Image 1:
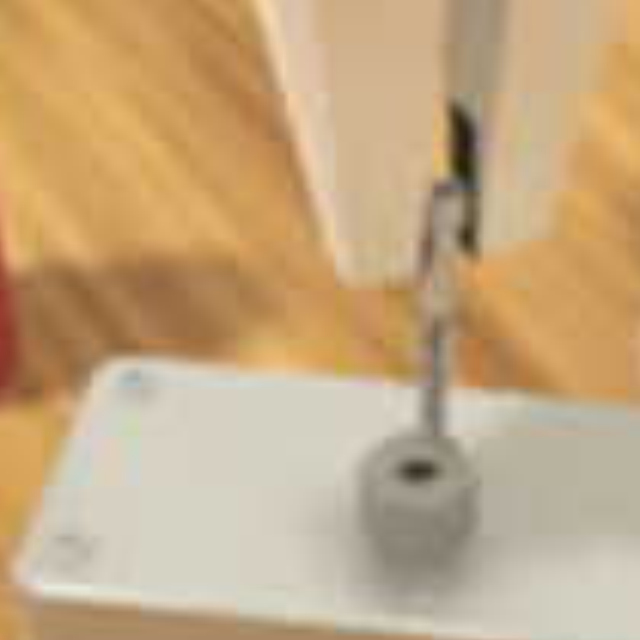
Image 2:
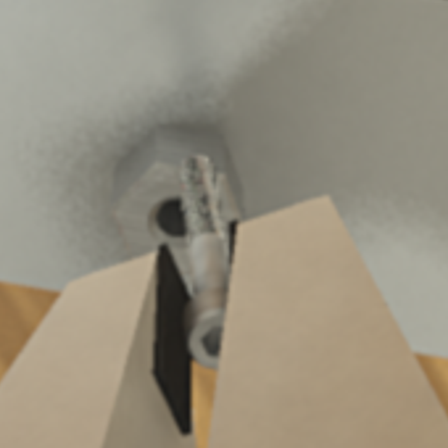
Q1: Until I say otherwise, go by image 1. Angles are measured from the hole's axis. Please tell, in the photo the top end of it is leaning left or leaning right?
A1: right

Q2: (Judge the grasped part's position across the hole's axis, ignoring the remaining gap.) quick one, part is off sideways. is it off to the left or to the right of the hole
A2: to the right

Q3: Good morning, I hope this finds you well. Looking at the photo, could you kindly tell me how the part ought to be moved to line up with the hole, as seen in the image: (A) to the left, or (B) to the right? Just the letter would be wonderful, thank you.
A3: A

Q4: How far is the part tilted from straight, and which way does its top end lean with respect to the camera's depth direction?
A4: 4 degrees, top end away from the camera

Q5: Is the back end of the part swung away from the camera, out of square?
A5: Yes

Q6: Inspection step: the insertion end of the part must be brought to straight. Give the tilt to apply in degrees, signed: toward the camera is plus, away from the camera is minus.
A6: -4°

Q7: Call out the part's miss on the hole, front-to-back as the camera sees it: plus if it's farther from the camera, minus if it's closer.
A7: +5.3 mm
